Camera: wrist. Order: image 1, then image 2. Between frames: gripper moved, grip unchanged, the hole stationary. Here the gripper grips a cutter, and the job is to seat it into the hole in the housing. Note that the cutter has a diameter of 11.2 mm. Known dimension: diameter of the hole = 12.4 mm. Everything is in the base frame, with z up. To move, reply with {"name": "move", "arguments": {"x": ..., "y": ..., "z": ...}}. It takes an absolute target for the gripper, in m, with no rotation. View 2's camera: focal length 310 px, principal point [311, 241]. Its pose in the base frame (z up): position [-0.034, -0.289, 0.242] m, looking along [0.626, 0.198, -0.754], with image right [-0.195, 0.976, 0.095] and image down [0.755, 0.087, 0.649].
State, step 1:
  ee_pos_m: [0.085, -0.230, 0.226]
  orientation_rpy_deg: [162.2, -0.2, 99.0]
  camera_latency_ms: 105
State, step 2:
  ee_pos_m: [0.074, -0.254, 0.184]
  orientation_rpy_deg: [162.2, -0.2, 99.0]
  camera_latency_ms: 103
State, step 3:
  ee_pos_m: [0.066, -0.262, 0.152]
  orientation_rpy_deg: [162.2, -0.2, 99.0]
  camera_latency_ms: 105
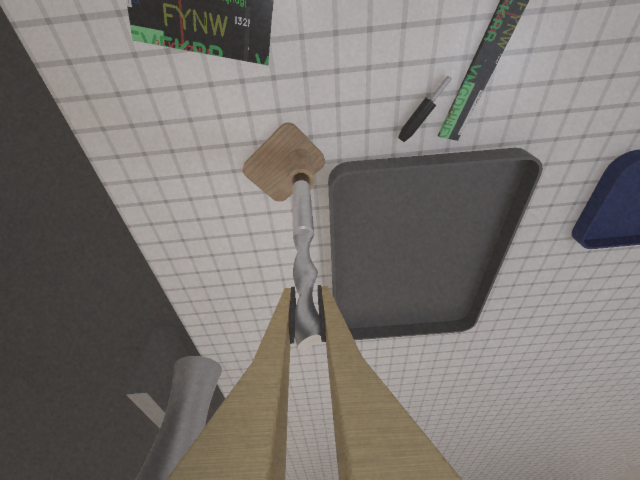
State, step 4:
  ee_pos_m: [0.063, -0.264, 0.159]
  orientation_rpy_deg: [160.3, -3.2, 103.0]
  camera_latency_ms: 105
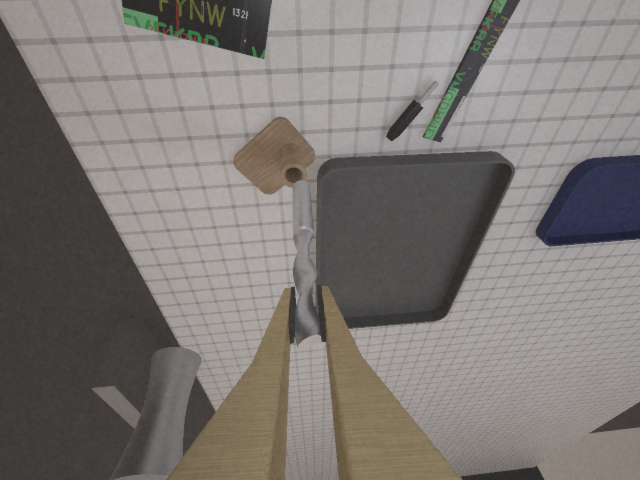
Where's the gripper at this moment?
[0.063, -0.264, 0.159]

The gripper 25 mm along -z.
{"name": "move", "arguments": {"x": 0.063, "y": -0.264, "z": 0.134}}

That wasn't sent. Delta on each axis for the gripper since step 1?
[-0.022, -0.034, -0.067]
